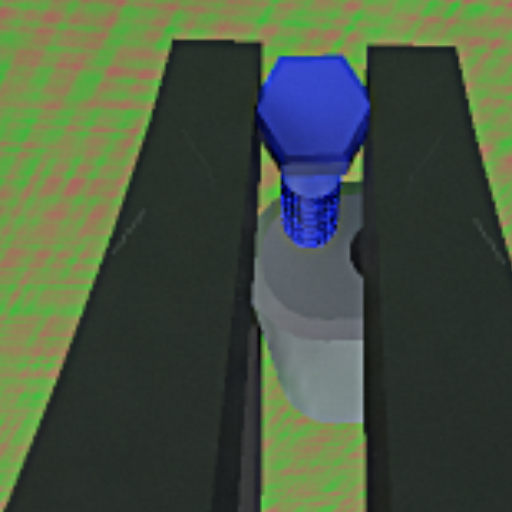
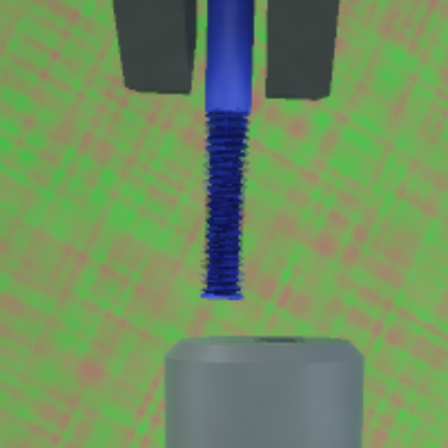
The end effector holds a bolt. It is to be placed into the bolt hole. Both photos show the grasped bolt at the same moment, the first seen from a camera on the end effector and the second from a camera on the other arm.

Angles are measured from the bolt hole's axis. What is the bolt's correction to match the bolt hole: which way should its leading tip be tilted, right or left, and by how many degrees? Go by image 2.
Right, 2 degrees
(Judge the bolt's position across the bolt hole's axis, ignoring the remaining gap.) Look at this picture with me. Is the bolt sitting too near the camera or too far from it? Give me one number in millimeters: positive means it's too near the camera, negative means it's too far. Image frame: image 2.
-2 mm
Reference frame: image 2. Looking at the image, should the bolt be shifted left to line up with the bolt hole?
No
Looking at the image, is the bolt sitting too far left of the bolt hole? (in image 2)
Yes
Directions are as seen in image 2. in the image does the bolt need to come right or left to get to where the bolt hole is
right
